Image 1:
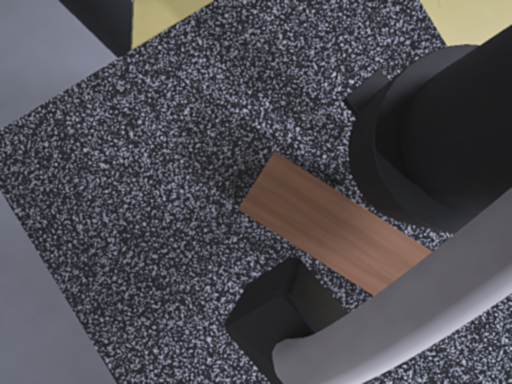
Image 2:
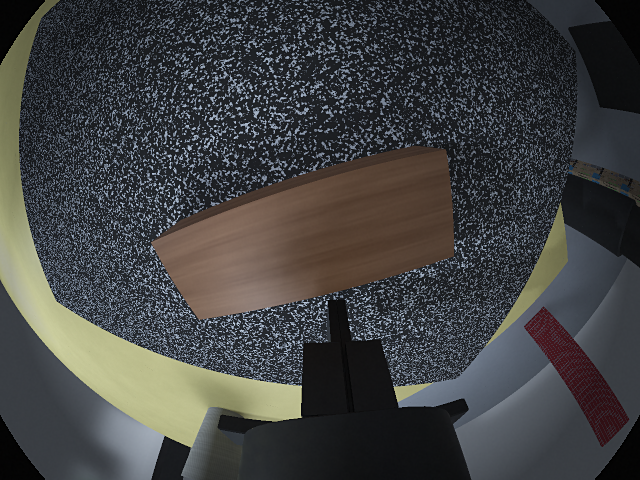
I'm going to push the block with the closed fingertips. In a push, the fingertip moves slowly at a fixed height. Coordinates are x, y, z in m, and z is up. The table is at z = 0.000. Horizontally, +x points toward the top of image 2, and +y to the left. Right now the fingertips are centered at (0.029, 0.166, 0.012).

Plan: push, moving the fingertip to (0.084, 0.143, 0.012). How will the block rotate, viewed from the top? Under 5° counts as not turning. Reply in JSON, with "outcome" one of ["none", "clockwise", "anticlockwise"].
{"outcome": "anticlockwise"}

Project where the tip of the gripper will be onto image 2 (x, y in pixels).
(392, 219)

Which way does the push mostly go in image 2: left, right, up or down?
up

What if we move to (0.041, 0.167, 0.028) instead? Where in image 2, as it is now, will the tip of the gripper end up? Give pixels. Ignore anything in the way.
(337, 321)
